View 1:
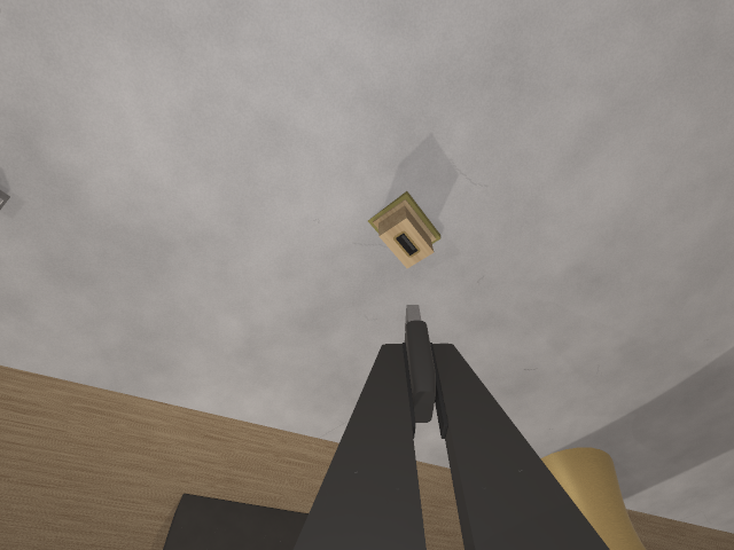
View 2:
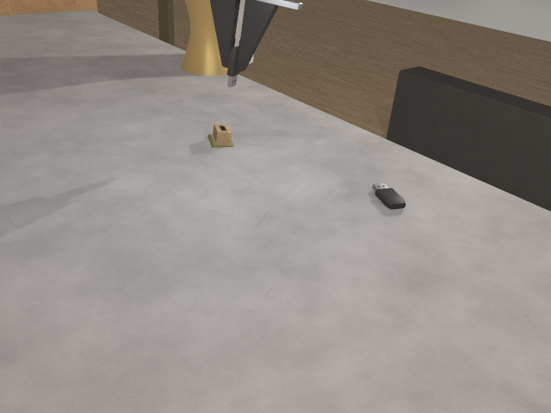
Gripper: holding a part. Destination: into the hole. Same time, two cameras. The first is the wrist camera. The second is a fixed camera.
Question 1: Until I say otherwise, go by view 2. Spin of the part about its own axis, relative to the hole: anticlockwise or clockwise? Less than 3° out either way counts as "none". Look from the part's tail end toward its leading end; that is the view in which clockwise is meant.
Clockwise

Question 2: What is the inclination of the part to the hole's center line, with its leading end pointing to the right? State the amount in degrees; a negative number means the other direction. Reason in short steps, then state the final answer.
Leading end at (231, 85)
30 mm back along its center line: (235, 57)
If it were straight, that would be at (235, 57)
The difference has a component of 0.1 px to the left
At about 0.99 px/mm, that's 0.1 / 0.99 = 0.1 mm
Its tail end leans asin(0.1 / 30) = 0° that way
Answer: 0

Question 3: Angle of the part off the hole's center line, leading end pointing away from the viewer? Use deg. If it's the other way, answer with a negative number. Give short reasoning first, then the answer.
If it were straight, the part would be seen about 74° from end-on
It's seen about 74° from end-on
Its tail end leans 74 - 74 = 0°
Answer: 0

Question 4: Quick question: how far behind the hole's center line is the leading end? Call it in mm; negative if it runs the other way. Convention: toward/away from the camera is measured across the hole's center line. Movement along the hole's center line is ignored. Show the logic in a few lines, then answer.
View 2: leading end at (231, 85), hole at (222, 128)
View 1: leading end at (411, 316), hole at (406, 244)
Let g be the gap along the axis, d the offset away from view 2's camera, and s the offset to the right in view 2
s ≈ 2.8 mm
In view 2 it looks 44.9 mm out along the axis: 0.93 g + 0.36 d = 44.9
In view 1 it looks 26.8 mm out along the axis: 0.52 g + 0.83 d + 0.21 s = 26.8
Solving: g = 47.6 mm, d = 1.8 mm
Answer: 1.8

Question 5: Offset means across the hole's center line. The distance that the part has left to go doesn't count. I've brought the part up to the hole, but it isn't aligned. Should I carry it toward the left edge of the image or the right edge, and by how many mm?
The left edge, 2.8 mm
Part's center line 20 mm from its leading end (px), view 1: (417, 357)
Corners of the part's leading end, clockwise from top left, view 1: (406, 304), (418, 304), (416, 328), (404, 328)
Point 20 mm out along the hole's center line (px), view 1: (410, 268)
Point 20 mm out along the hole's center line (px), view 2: (225, 110)
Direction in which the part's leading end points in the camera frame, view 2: [-0.18, 0.86, 0.48]
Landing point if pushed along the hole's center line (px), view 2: (225, 128)
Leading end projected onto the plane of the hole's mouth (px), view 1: (402, 249)
